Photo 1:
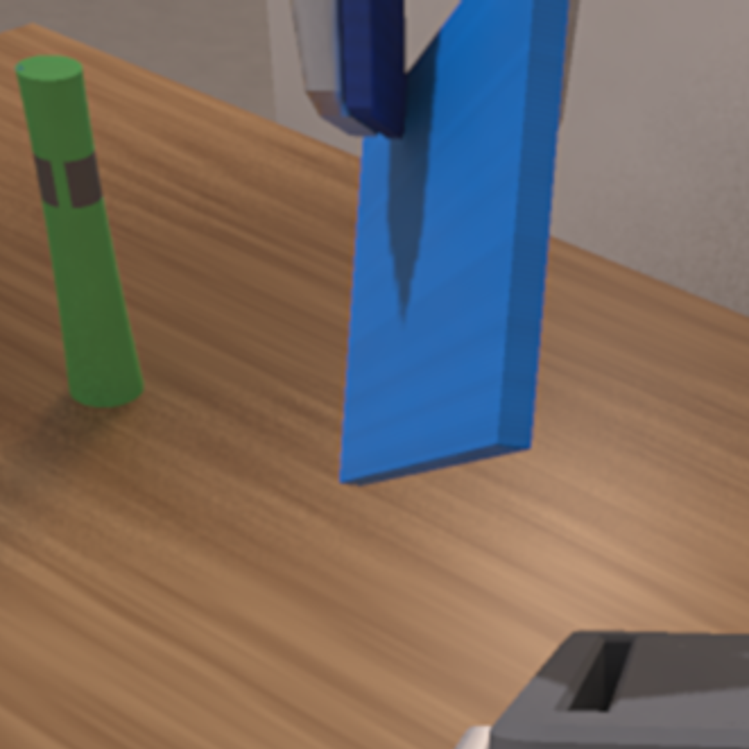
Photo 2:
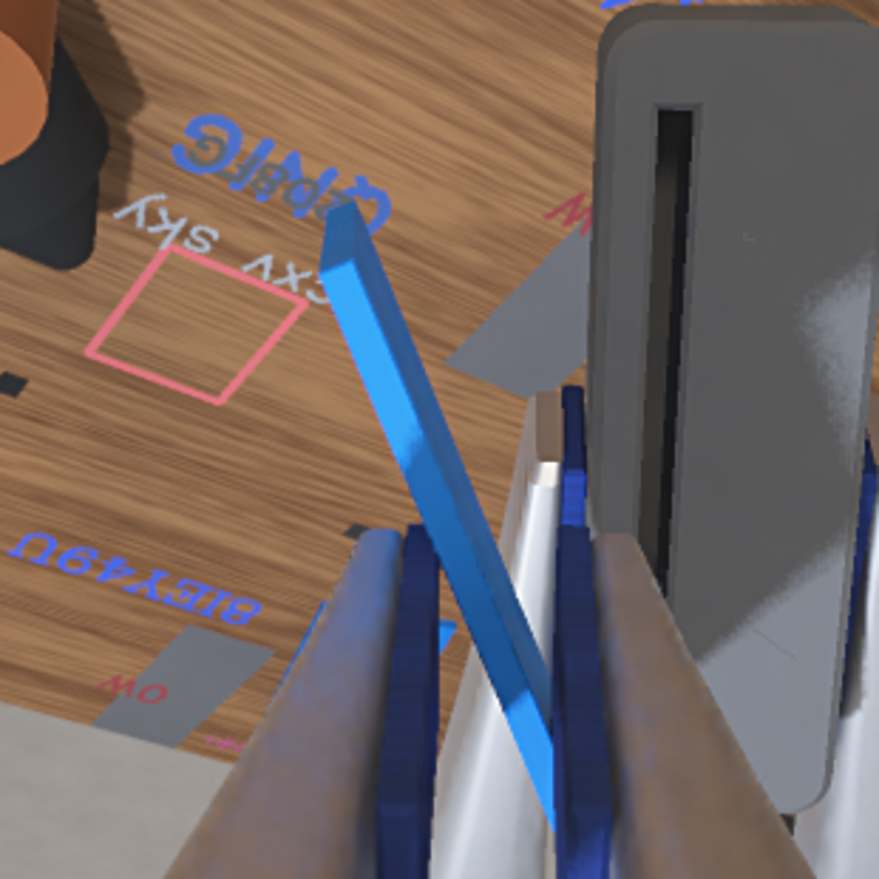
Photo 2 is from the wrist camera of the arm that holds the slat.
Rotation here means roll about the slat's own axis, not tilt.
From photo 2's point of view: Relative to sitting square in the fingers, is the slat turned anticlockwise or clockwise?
Anticlockwise
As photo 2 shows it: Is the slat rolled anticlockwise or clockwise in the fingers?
Anticlockwise
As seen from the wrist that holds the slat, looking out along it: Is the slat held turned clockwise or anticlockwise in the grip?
Anticlockwise
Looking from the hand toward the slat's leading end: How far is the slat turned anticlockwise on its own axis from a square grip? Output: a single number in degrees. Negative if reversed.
22
